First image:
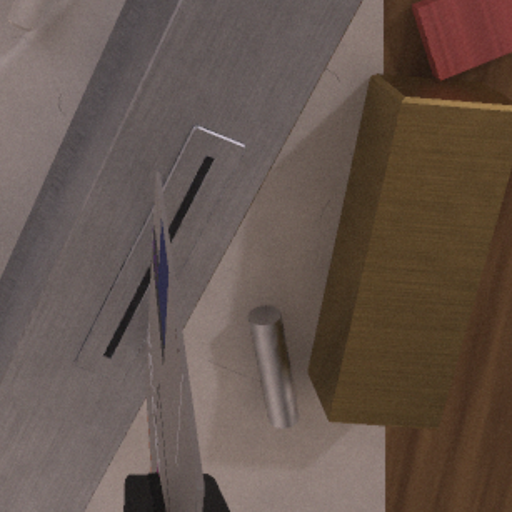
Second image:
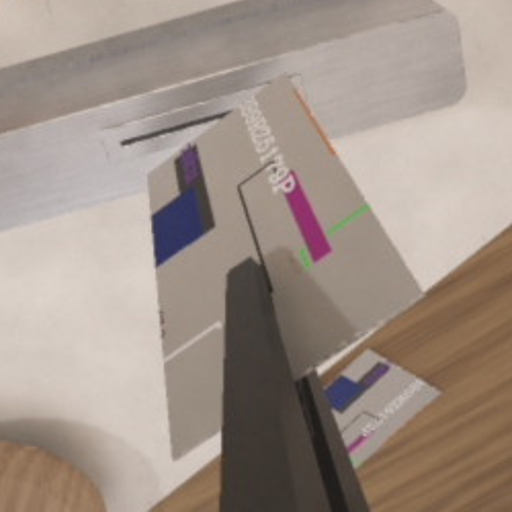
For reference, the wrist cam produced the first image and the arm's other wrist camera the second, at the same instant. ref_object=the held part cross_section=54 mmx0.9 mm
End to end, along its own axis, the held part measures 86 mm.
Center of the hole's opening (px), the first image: (156, 261)
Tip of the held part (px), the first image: (152, 281)
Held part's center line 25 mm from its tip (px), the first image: (158, 352)
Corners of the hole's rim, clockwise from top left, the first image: (205, 157), (213, 160), (111, 357), (104, 354)
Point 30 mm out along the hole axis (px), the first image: (172, 340)
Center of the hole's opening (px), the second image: (204, 120)
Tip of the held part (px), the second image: (215, 124)
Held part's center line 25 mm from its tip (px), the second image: (230, 172)
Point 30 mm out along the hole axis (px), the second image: (215, 176)
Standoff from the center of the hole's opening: 3.8 mm
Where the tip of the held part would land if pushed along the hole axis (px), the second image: (214, 118)
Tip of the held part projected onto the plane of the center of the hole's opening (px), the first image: (150, 273)

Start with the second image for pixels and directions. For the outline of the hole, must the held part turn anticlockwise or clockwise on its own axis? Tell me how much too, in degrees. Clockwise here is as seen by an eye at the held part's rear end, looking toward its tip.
22° clockwise

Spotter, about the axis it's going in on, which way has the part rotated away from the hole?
Counterclockwise

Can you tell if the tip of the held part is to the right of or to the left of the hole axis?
Right

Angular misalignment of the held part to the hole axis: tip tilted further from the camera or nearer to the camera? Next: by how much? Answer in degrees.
2° nearer

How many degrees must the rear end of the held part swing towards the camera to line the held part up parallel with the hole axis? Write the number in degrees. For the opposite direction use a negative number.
+2

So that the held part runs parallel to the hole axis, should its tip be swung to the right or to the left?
Right

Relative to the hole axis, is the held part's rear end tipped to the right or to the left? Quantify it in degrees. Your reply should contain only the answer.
2° right

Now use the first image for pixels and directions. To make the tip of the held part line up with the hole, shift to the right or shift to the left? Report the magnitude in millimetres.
1.8 mm right

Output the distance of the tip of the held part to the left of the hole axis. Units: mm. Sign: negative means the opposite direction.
+1.8
